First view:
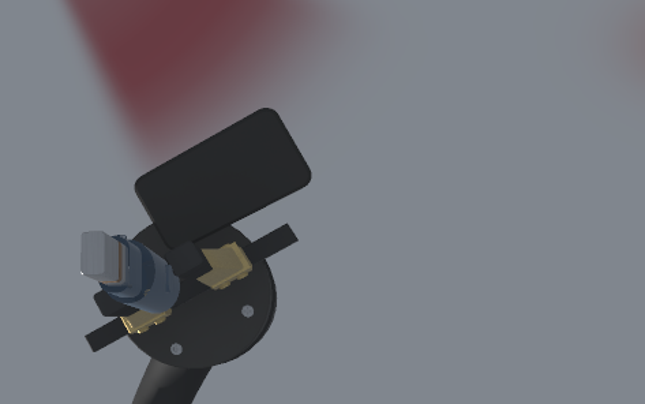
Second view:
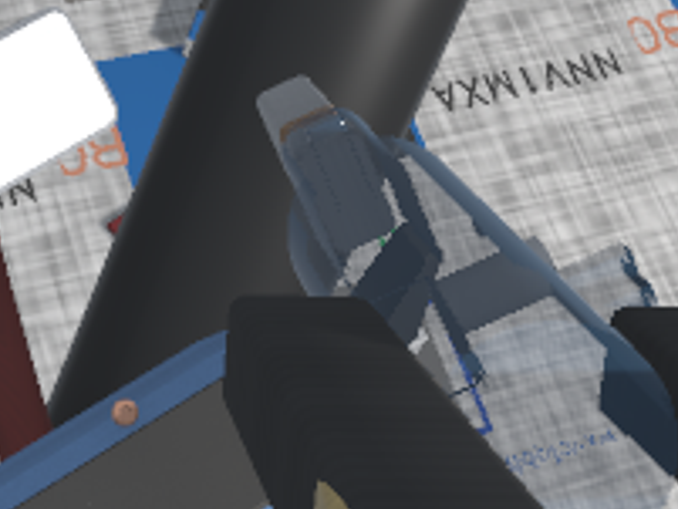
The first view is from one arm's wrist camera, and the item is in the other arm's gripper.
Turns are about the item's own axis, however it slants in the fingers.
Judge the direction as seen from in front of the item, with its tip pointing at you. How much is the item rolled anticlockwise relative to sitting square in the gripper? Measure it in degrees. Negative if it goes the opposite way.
-28
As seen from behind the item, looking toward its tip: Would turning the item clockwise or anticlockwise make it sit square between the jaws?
clockwise
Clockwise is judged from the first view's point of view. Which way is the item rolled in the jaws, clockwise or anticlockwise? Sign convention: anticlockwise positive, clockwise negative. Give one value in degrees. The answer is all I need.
-28
